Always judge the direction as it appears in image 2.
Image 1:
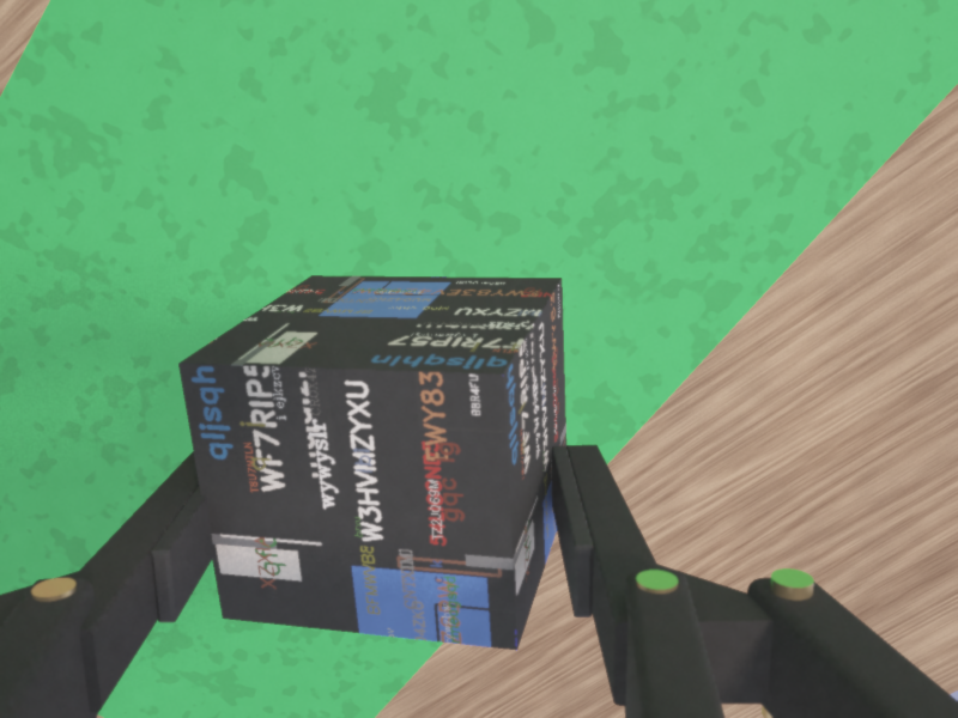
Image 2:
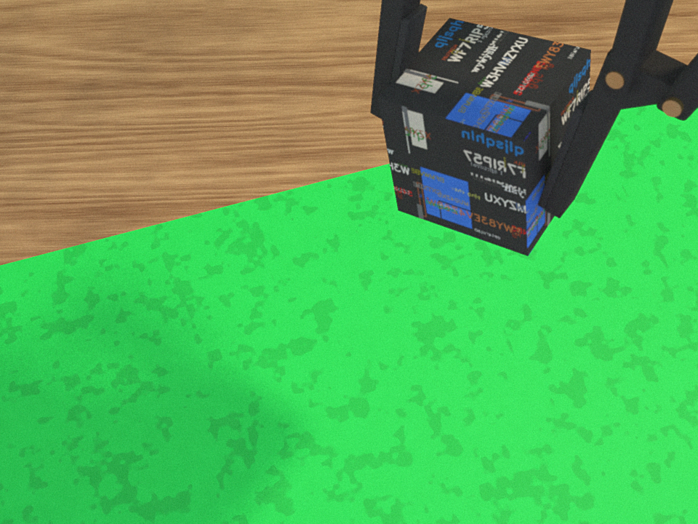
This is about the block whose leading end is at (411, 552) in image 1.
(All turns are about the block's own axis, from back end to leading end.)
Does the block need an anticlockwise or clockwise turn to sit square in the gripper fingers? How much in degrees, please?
Clockwise, 14 degrees
